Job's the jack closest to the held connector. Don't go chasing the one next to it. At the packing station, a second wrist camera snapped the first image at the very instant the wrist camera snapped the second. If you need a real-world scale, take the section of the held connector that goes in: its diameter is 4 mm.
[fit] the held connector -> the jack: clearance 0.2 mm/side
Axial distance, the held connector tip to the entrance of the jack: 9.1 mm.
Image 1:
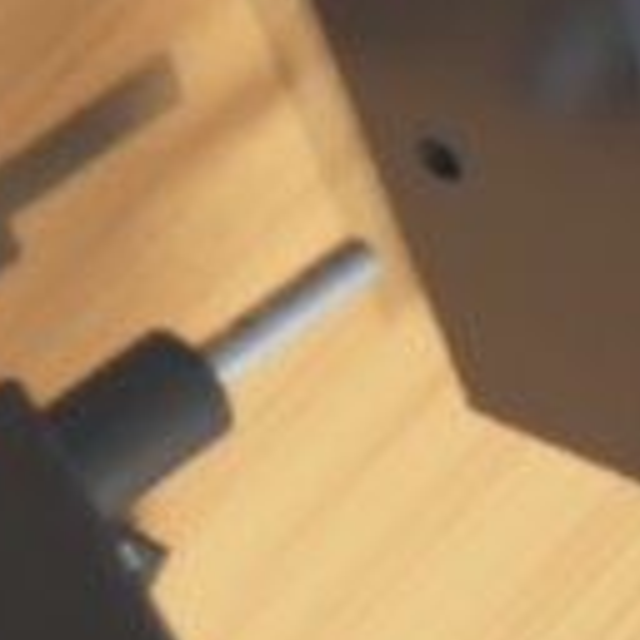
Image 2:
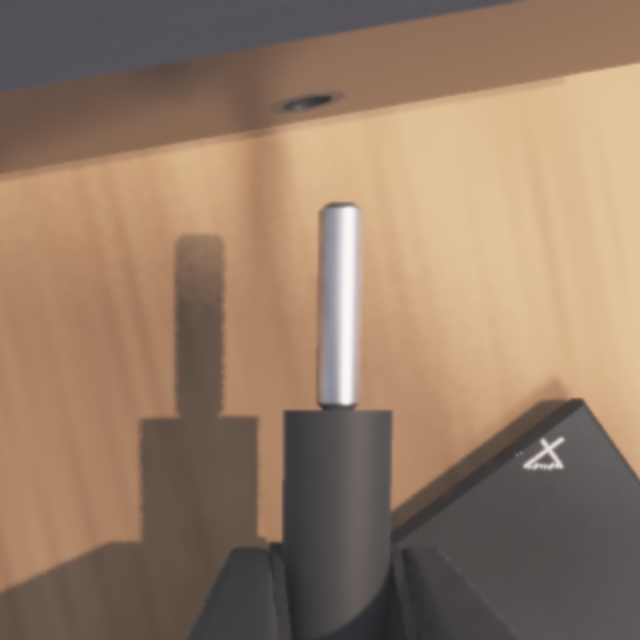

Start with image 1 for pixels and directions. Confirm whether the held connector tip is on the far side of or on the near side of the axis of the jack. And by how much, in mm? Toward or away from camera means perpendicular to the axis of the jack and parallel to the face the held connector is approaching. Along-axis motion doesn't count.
far side, 0.9 mm
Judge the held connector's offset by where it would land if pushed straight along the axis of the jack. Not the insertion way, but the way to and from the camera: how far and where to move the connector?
0.9 mm closer to the camera
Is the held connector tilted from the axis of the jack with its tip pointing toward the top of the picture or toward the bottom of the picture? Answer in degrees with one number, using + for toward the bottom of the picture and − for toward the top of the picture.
7
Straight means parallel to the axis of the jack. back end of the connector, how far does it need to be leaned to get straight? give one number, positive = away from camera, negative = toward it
+7°
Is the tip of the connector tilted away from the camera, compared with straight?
Yes
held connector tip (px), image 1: (365, 253)
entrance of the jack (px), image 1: (438, 158)
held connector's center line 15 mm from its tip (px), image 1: (218, 360)
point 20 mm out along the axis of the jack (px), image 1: (255, 332)
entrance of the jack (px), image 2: (307, 102)
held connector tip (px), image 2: (341, 204)
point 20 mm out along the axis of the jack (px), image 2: (341, 331)
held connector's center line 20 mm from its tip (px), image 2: (337, 432)
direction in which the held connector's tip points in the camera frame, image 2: [0.00, -0.99, -0.14]
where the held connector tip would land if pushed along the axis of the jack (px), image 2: (325, 98)
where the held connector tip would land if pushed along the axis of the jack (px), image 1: (446, 175)
